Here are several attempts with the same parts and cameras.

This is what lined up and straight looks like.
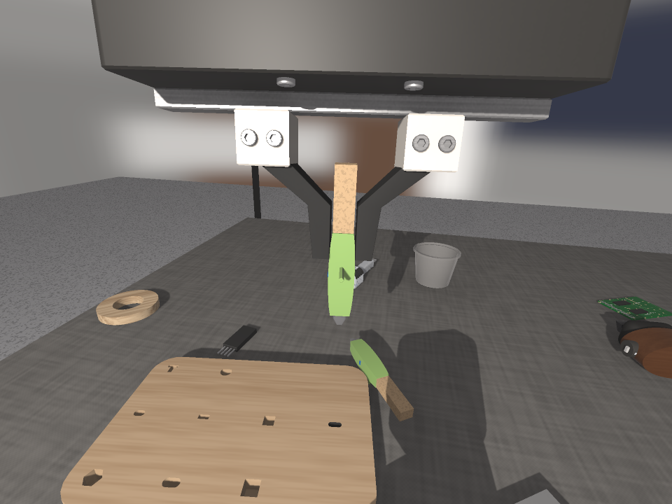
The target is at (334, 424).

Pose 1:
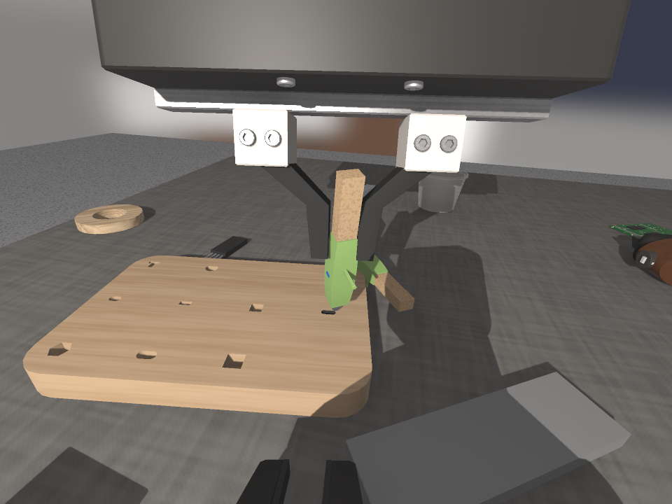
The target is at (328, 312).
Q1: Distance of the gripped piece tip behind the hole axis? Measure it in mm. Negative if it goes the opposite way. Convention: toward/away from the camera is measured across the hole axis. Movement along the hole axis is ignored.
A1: +0.2
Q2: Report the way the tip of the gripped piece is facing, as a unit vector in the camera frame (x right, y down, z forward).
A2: [-0.07, 0.77, 0.63]

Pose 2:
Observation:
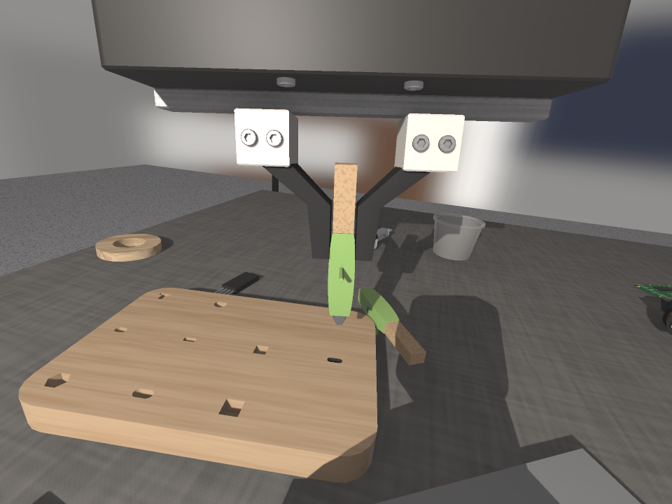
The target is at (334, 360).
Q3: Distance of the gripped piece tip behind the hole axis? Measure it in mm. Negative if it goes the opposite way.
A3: +3.6
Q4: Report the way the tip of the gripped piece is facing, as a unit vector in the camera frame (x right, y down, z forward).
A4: [-0.03, 0.93, 0.37]

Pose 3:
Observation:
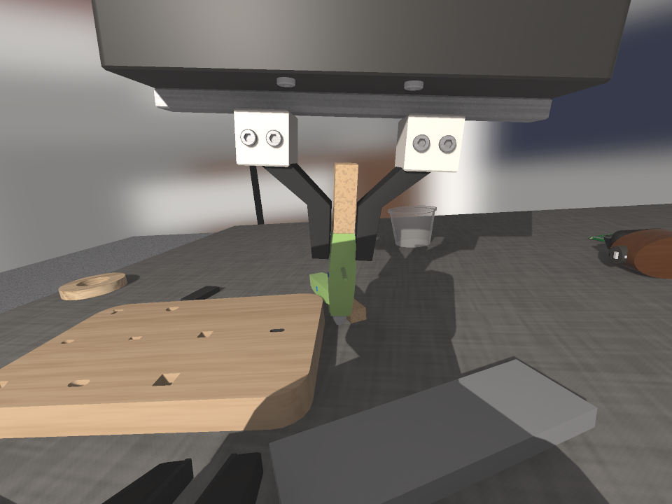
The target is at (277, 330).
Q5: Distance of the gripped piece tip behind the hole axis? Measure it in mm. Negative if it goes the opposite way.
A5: -7.0
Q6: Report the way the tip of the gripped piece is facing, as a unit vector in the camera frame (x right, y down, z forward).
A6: [-0.03, 0.93, 0.37]

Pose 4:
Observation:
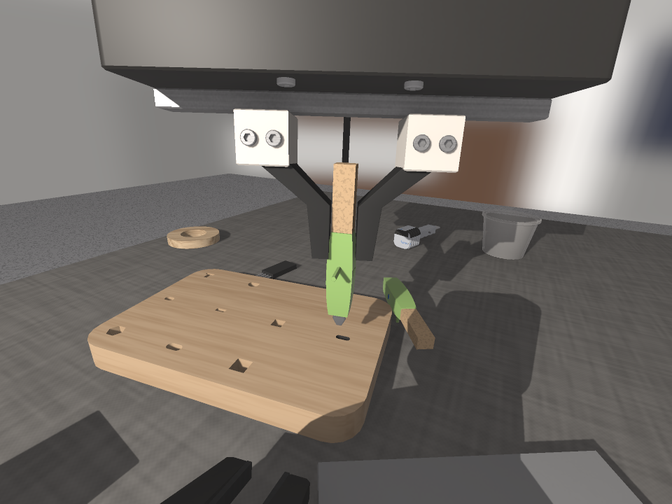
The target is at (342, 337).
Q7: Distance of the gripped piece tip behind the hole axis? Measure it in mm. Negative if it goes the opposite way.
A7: -6.4
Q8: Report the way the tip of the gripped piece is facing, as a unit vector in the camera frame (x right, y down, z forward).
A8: [-0.03, 0.93, 0.36]

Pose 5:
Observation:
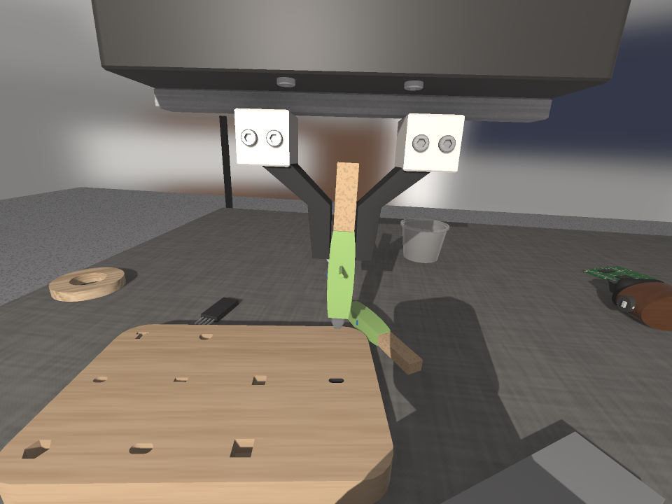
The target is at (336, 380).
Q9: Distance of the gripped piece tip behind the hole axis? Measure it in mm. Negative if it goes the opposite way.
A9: +3.1
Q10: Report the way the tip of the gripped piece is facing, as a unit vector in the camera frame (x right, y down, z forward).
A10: [-0.05, 0.96, 0.26]

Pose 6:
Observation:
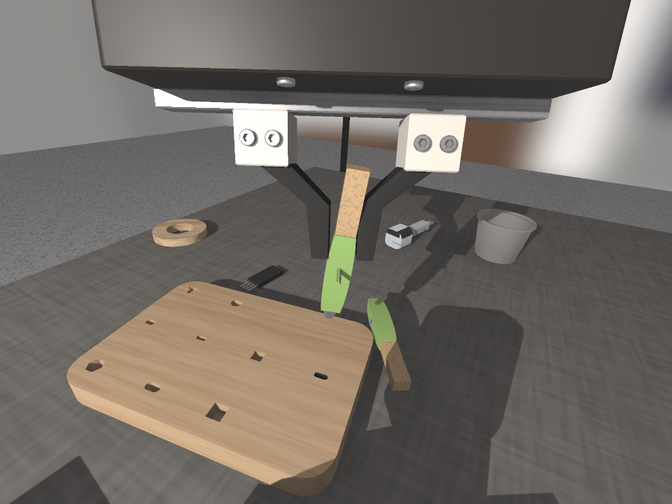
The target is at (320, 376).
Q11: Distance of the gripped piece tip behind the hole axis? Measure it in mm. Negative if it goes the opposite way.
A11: +6.6
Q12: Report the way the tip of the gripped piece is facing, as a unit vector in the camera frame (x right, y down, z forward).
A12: [-0.16, 0.86, 0.48]

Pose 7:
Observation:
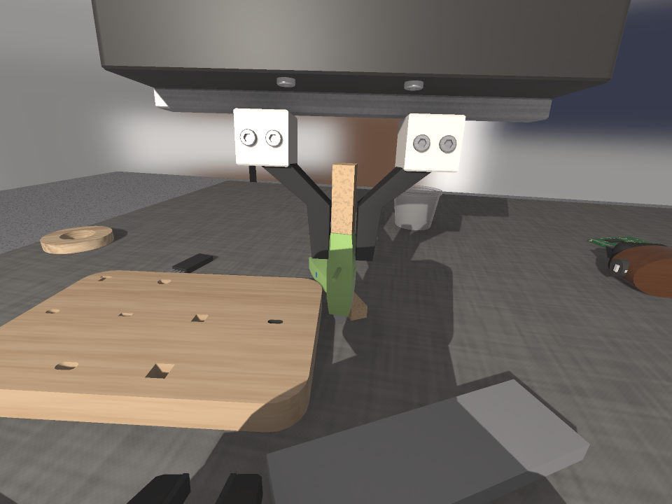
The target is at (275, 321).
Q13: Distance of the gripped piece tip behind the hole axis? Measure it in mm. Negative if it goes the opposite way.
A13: -2.6
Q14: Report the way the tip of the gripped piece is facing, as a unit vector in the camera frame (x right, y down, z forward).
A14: [-0.02, 0.92, 0.39]
